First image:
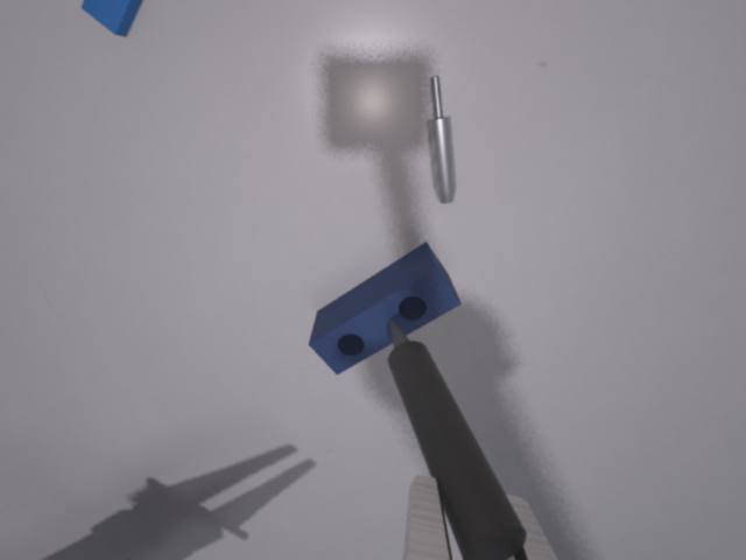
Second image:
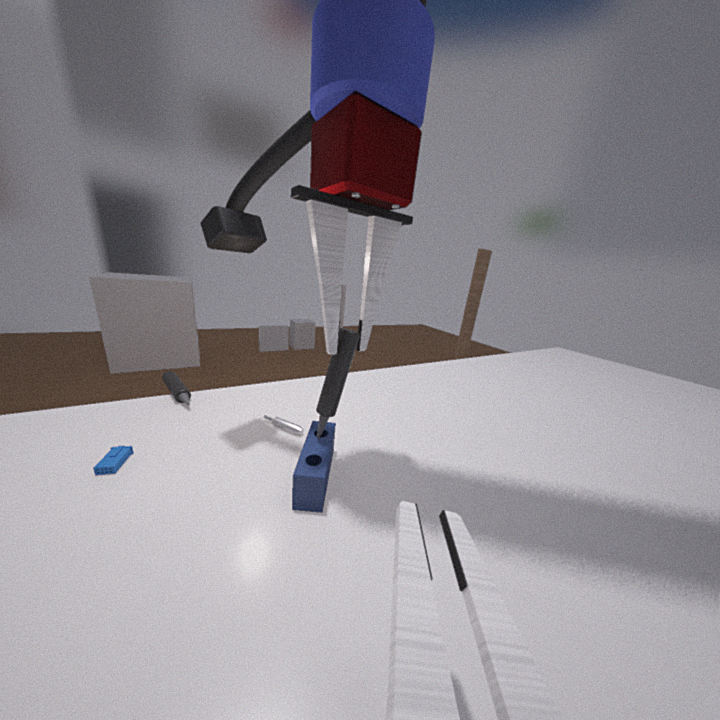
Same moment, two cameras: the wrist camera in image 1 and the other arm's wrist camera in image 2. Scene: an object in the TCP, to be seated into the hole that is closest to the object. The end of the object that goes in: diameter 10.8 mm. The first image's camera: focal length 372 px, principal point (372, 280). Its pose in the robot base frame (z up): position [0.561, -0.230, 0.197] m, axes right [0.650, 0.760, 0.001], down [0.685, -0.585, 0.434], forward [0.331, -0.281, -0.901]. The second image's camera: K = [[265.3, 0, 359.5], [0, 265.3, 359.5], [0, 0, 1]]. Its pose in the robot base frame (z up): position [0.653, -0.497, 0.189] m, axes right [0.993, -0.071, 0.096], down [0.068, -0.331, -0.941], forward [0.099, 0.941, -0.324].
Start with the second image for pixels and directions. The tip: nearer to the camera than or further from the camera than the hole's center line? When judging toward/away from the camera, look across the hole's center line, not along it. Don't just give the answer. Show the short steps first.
The second image: tip at (317, 438), hole at (321, 433)
The first image: tip at (391, 321), hole at (412, 308)
Let g be the gap along the axis, d the offset away from the second image's camera, and s the offset to the right in the second image
s ≈ -2.7 mm
In the second image it looks -4.5 mm out along the axis: 0.82 g + 0.57 d = -4.5
In the first image it looks -11.4 mm across the axis (right is positive): 0.86 d + 0.51 s = -11.4
Solving: g = 2.6 mm, d = -11.7 mm
Answer: Nearer
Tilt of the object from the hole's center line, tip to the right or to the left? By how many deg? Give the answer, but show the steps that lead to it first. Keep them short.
Tip at (317, 438)
50 mm back along its center line: (332, 388)
If it were straight, that would be at (320, 389)
The difference has a component of 12.3 px to the right
At about 1.15 px/mm, that's 12.3 / 1.15 = 10.7 mm
Its tail end leans asin(10.7 / 50) = 12° that way, so its tip points to the left
Answer: Left, 12°
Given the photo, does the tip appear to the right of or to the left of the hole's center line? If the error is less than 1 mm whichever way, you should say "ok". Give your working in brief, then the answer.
Tip at (317, 438), hole at (321, 433)
Gap along the axis ≈ 2.6 mm
Pushed straight in, it lands at (317, 440)
Its miss has a component of 2.9 px to the left
Scale that way ≈ 1.06 px/mm
Offset = 2.9 / 1.06 = 2.7 mm
Answer: Left
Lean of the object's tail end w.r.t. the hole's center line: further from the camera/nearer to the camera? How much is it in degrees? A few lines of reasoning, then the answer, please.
If it were straight, the object would be seen about 54° from end-on
It's seen about 61° from end-on
Its tail end leans 61 - 54 = 7° further from the camera, so its tip points nearer to the camera
Answer: Further, 7°
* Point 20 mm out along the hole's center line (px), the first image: (416, 331)
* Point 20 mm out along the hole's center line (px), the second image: (322, 415)
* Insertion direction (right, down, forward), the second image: [-0.10, 0.94, 0.32]
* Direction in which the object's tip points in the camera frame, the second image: [-0.29, 0.94, 0.18]
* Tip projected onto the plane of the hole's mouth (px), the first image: (391, 318)
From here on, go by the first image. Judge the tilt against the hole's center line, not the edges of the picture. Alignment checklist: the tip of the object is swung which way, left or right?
left
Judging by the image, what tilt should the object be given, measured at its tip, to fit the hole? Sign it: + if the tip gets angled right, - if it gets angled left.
12°
